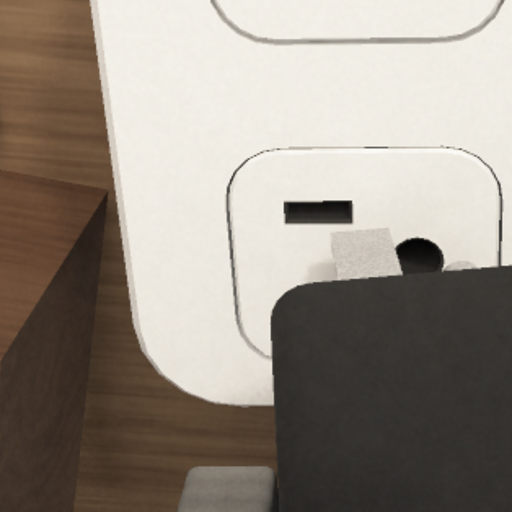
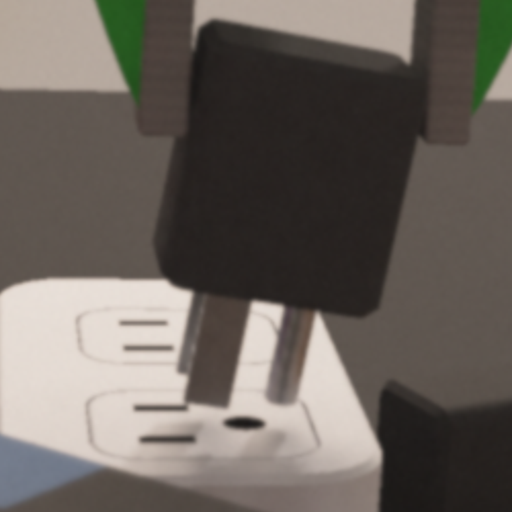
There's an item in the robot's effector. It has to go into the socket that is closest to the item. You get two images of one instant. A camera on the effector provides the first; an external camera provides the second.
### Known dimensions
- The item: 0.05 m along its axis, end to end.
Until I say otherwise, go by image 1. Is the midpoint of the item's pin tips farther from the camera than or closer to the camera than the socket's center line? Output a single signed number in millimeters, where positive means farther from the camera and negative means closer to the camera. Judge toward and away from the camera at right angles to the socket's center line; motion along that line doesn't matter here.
0.0
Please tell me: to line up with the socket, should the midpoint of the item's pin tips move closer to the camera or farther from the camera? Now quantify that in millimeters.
0.0 mm
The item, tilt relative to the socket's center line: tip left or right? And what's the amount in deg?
9 degrees left
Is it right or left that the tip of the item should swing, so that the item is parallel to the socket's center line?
right
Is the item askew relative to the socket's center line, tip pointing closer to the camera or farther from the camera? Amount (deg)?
1 degree farther
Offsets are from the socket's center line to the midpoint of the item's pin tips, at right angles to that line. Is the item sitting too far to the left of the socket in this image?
No
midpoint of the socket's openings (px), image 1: [365, 261]
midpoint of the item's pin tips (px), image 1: [407, 281]
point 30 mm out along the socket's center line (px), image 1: [353, 436]
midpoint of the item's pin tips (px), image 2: [237, 396]
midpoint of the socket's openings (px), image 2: [201, 423]
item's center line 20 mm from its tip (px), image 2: [268, 258]
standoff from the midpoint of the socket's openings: 4.0 mm
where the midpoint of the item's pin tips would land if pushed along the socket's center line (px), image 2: [236, 423]
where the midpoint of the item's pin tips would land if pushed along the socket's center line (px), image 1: [407, 263]
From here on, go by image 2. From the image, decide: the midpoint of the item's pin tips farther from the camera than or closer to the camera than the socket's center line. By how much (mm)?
0.3 mm farther
